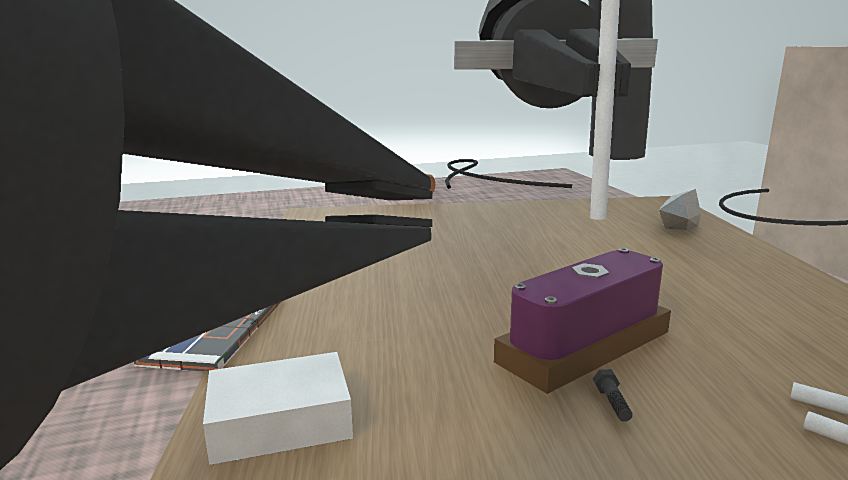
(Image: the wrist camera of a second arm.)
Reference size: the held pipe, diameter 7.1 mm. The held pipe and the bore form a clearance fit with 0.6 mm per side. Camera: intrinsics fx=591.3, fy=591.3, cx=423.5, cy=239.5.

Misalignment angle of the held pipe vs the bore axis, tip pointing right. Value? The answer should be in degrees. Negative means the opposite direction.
2
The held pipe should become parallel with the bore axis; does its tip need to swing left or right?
Left
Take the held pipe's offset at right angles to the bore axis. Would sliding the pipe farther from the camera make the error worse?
No
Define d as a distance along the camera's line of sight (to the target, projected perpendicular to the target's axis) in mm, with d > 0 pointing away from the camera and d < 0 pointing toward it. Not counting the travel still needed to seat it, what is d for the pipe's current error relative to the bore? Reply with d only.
-13.0
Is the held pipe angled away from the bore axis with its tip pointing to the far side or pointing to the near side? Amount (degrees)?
Near side, 5°
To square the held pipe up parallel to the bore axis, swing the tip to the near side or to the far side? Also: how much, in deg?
Far side, 5°
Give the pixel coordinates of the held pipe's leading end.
(598, 218)
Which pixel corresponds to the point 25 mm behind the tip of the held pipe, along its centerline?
(601, 162)
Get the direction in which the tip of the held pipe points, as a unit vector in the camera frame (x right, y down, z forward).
[0.01, 0.97, 0.23]
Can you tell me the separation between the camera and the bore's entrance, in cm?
29.8 cm
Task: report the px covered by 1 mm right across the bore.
2.1
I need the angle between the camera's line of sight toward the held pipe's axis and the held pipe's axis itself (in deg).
79°
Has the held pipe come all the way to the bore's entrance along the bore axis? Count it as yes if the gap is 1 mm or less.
No
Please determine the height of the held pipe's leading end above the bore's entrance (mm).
30.1 mm
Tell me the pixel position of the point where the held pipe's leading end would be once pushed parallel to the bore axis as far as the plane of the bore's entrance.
(592, 280)
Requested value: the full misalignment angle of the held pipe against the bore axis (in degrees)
5°
